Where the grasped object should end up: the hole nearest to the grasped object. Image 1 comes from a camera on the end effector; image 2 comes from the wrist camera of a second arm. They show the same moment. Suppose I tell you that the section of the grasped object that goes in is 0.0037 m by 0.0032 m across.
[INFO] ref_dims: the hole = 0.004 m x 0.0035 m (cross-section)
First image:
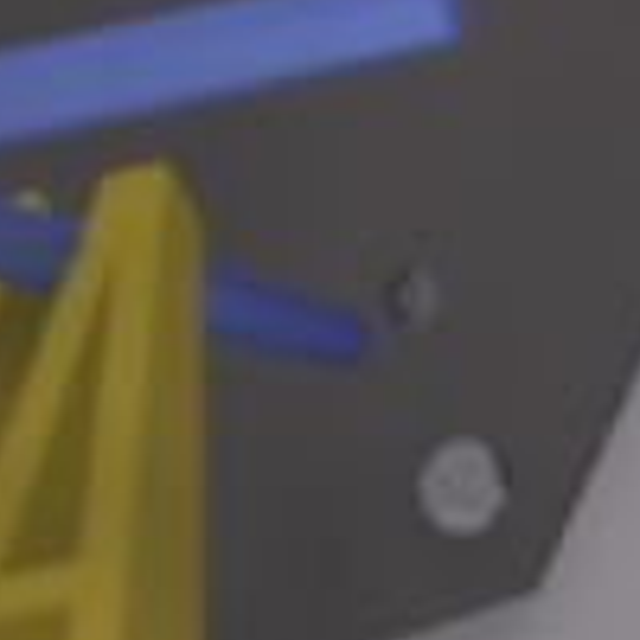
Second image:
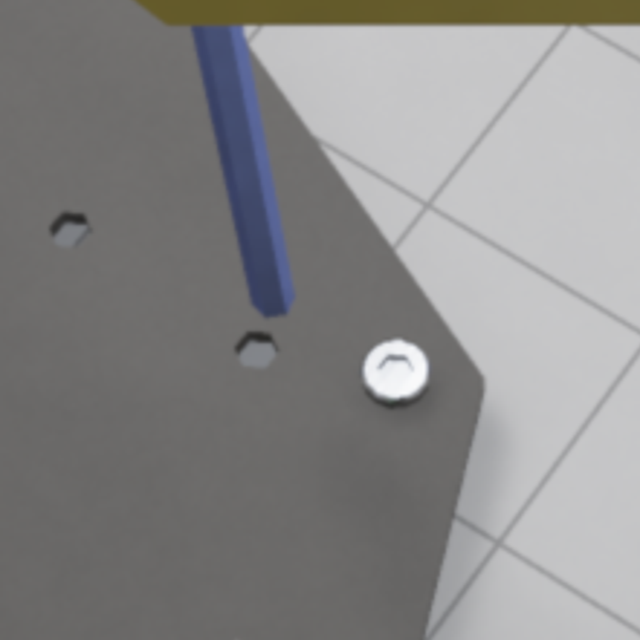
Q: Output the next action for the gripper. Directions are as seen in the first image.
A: Tilt the grasped object's back end 5° down in the image and 3° farther from the camera, pivoting on its leading end. Roll it 15° clockwise, as seen from its back end. Shift the grasped object 3 mm up in the image. Then guide it straight in.
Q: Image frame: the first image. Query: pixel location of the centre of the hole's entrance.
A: (412, 296)
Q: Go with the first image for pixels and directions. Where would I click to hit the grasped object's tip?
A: (348, 341)
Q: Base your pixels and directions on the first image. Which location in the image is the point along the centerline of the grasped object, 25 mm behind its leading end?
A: (218, 303)
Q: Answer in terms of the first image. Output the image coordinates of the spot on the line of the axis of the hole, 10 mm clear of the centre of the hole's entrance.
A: (360, 296)
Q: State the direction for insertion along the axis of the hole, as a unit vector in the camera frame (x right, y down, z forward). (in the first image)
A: [0.23, 0.20, 0.95]
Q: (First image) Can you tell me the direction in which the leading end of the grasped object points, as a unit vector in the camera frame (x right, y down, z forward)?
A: [0.17, 0.29, 0.94]
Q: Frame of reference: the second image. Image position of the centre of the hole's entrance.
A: (256, 349)
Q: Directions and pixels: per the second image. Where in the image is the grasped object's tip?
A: (273, 302)
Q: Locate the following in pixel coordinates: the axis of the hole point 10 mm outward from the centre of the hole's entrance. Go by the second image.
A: (247, 297)
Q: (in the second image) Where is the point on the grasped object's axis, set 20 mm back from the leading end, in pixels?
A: (245, 163)
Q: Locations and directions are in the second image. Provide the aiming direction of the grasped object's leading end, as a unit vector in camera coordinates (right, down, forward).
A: [0.05, 0.49, 0.87]
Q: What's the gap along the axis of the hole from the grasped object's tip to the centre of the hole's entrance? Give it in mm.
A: 12 mm
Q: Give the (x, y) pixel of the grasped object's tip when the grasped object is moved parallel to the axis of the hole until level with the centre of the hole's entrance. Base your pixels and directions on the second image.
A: (282, 363)
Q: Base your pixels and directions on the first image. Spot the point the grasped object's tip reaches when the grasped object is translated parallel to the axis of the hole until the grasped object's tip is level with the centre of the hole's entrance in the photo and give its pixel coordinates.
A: (411, 339)
